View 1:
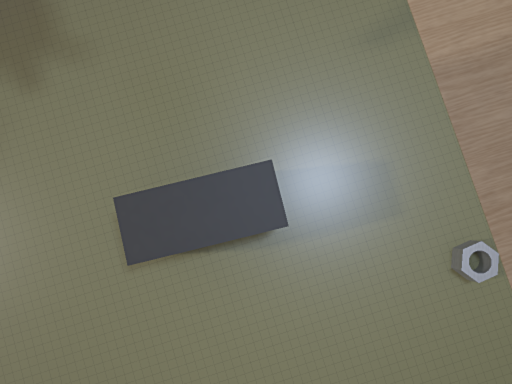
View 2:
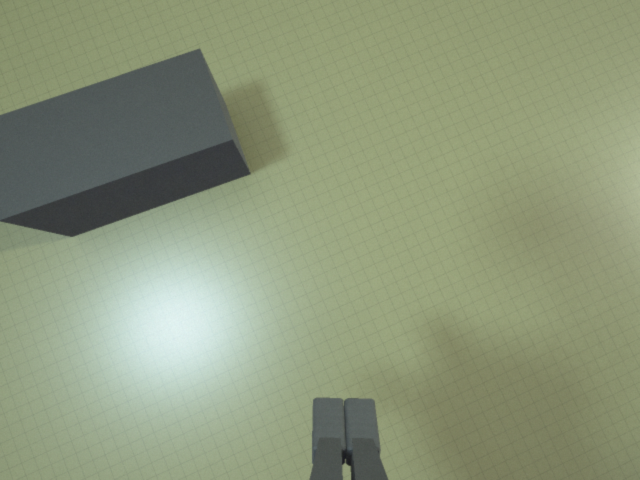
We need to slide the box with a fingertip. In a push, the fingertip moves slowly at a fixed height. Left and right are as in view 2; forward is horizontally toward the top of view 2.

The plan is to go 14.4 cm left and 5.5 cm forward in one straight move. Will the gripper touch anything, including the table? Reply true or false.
false
